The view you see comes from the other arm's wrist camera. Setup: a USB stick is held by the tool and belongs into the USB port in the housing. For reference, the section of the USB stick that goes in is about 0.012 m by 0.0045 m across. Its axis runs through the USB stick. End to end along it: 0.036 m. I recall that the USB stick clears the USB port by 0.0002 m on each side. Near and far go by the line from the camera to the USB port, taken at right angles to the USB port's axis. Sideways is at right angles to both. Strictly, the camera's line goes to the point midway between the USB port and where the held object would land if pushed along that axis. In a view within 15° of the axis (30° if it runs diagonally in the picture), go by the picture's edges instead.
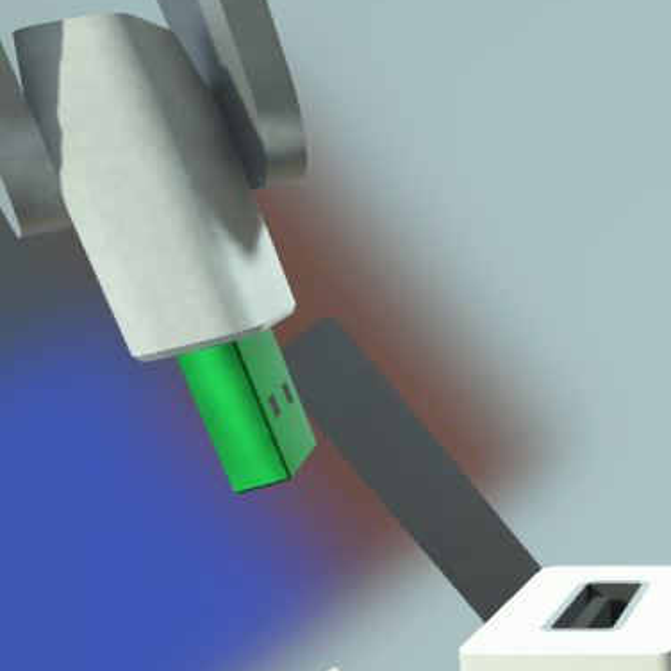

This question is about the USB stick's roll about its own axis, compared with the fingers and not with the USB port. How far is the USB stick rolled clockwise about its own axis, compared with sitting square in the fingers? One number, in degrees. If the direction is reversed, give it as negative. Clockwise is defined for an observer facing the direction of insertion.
+24
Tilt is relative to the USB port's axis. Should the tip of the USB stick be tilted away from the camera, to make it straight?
No
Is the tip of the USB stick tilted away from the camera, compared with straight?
Yes
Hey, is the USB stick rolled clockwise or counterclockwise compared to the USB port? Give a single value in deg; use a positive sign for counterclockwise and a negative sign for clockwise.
+16
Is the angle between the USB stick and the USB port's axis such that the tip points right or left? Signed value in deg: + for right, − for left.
+14
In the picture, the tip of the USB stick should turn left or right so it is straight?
left
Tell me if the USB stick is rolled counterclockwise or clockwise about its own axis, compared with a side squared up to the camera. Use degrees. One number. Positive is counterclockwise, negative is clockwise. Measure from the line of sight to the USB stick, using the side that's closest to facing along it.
-15
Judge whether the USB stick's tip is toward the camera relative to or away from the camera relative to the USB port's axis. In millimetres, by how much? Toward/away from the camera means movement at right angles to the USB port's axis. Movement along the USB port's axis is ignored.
15.0 mm away
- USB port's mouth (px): (599, 604)
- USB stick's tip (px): (278, 468)
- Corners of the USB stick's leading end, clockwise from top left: (266, 458), (318, 445), (292, 480), (234, 495)
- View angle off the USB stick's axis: 79°
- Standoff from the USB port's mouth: 10.7 mm
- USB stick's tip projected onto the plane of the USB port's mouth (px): (291, 587)
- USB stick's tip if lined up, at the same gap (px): (593, 479)
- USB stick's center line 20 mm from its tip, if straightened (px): (254, 231)
